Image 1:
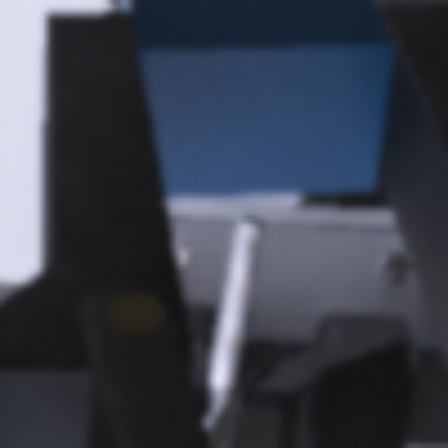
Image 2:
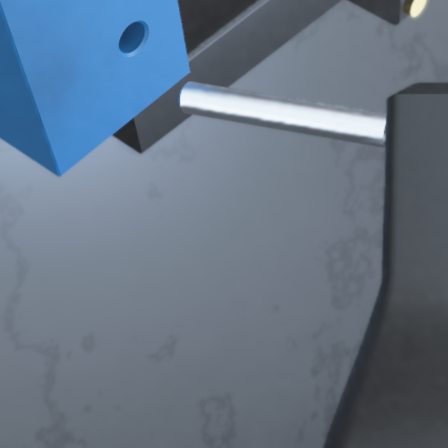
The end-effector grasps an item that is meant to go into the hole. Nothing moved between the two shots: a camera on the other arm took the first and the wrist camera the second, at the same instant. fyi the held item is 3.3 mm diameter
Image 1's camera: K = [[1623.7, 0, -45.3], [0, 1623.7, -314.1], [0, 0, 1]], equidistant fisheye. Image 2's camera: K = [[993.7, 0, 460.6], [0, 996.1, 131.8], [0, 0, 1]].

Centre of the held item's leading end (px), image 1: (251, 218)
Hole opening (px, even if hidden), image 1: (270, 161)
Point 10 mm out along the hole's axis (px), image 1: (262, 230)
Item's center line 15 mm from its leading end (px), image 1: (230, 332)
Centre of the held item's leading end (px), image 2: (185, 96)
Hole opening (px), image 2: (134, 39)
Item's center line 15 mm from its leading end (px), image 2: (323, 120)
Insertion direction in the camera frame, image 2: [-0.84, -0.45, 0.31]
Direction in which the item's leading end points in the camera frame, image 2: [-0.96, -0.16, 0.21]
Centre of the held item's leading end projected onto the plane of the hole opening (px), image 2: (109, 51)
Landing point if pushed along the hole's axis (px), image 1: (259, 145)

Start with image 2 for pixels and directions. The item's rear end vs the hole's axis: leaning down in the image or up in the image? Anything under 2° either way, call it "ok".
Up

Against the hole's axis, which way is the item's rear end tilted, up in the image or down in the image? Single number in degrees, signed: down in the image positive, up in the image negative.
-19

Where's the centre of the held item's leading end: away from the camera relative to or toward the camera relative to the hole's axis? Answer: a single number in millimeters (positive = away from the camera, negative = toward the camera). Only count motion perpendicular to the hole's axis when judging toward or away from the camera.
-2.3

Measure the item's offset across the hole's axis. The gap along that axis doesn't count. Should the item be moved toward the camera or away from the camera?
away from the camera

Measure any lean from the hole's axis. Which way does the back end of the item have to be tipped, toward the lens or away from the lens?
Toward the lens

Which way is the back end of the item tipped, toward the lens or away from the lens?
Away from the lens

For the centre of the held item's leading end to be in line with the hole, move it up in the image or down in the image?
Up
